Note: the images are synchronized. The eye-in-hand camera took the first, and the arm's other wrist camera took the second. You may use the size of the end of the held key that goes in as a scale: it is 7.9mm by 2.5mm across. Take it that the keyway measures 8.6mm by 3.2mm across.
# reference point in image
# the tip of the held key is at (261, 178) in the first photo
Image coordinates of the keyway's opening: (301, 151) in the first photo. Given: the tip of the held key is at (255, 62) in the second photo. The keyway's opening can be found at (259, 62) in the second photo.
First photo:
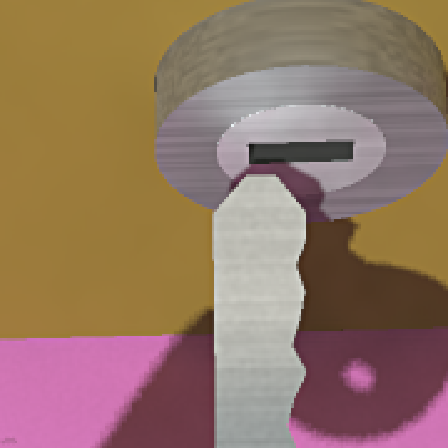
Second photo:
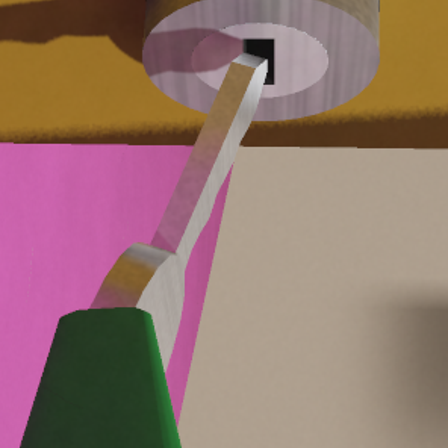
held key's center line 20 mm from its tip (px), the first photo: (264, 423)
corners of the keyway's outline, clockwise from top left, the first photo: (248, 143), (354, 139), (352, 160), (249, 163)
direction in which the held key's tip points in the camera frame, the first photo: [-0.01, -1.00, 0.00]
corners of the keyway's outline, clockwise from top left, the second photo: (242, 38), (275, 38), (274, 84), (244, 84)
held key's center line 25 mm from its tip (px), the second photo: (159, 279)
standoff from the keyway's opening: 2 mm
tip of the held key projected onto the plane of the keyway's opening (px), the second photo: (255, 43)
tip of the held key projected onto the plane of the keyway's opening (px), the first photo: (260, 155)
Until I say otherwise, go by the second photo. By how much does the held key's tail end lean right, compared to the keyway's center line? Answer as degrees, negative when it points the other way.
-18.4
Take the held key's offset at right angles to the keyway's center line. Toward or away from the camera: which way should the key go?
Away from the camera
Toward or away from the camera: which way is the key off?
Toward the camera
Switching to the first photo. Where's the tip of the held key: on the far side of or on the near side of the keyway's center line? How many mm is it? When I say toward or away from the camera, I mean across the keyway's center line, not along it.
0 mm
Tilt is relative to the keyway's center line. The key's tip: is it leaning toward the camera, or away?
toward
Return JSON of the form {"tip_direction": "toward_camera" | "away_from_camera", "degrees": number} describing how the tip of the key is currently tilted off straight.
{"tip_direction": "toward_camera", "degrees": 18.4}
